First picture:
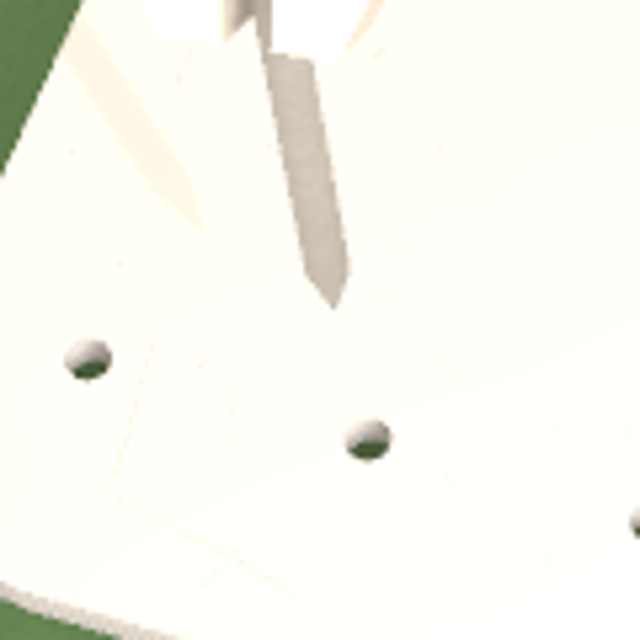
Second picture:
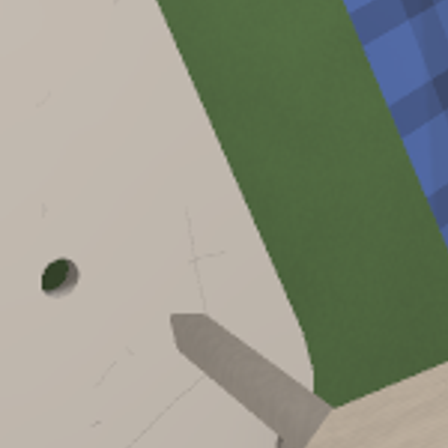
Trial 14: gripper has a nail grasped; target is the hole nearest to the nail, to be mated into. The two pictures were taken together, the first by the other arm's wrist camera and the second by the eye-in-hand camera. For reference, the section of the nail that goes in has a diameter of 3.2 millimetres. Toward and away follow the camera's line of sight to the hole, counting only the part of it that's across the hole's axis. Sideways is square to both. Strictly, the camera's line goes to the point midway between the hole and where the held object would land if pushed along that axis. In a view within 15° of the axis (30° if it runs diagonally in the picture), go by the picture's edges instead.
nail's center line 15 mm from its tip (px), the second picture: (250, 378)
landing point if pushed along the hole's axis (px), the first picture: (359, 464)

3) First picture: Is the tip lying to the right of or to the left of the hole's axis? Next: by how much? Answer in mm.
1 mm left

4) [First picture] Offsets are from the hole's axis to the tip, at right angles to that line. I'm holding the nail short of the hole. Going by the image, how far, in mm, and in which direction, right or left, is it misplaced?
1 mm, left
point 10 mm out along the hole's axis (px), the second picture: (93, 299)
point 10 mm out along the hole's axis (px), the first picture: (357, 375)

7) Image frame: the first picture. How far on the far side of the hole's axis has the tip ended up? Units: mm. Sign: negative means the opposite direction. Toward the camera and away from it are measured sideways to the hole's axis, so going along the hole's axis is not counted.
-2

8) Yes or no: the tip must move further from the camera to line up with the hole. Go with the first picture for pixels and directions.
yes

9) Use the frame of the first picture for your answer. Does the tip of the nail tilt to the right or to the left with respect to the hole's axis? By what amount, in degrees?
1.0° right

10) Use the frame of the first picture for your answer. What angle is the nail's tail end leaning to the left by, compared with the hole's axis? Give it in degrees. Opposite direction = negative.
1.0
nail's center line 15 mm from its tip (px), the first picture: (311, 184)
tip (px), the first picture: (334, 306)

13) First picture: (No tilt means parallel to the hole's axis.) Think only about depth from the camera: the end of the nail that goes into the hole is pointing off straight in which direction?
Toward the camera
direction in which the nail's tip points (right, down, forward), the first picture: [0.05, 0.49, 0.87]
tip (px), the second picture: (172, 317)
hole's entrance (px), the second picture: (60, 278)
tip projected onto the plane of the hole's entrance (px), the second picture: (79, 263)
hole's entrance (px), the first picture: (367, 439)

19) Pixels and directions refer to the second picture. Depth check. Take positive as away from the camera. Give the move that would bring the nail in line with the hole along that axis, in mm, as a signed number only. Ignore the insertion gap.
-1

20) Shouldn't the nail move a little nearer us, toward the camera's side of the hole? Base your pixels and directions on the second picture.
Yes
